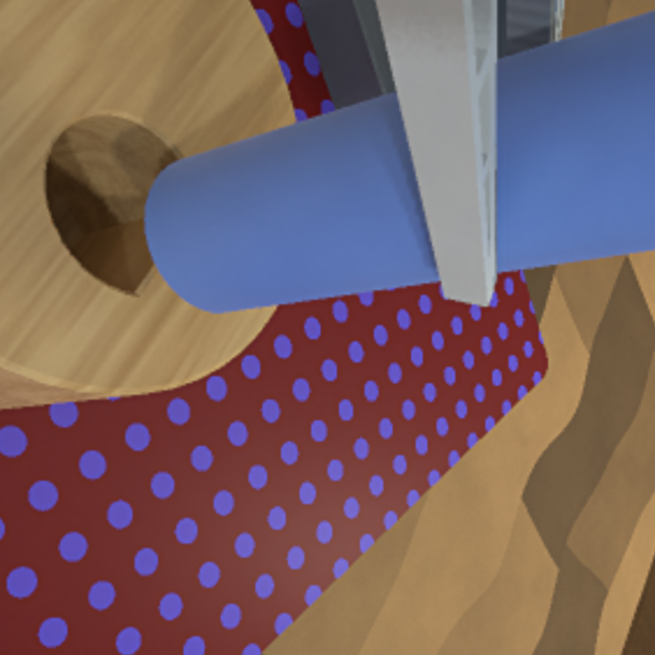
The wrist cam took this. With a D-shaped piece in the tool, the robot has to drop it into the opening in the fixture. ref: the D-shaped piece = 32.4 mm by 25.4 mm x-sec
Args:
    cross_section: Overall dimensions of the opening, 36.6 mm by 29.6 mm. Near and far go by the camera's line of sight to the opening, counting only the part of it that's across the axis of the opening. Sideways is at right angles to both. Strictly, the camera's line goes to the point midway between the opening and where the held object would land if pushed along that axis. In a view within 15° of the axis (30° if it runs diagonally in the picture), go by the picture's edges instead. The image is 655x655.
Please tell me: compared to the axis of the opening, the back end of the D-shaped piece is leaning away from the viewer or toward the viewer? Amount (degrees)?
2° toward

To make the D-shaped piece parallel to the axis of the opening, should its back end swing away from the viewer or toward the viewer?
away
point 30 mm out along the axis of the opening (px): (226, 176)
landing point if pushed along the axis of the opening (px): (173, 246)
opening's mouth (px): (132, 204)
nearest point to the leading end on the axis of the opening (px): (172, 192)
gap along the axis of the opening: 13.5 mm
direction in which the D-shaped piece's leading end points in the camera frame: [-0.82, -0.01, 0.58]
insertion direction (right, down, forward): [-0.83, 0.02, 0.55]

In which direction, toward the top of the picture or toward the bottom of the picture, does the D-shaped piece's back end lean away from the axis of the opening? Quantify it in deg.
1° down

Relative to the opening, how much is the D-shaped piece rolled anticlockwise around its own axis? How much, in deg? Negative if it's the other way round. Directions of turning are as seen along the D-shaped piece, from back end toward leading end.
6

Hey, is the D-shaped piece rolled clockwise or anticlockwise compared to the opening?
anticlockwise

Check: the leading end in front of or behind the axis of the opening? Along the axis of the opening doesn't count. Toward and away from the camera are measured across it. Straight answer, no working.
behind
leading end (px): (213, 236)
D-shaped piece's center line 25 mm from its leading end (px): (294, 218)
